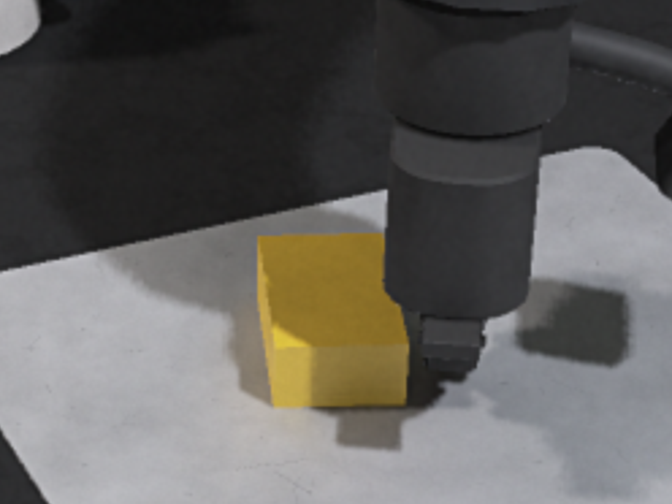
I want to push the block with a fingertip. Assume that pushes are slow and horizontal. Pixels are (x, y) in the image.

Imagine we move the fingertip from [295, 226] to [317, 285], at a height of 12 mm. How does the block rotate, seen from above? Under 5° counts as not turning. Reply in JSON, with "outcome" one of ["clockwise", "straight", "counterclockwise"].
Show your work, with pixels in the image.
In the image, it goes mostly down.
The center of mass is at [329, 317].
The push's line passes through the center of mass.
Pushing down, through the center of mass, slides it with almost no turn.
Answer: {"outcome": "straight"}
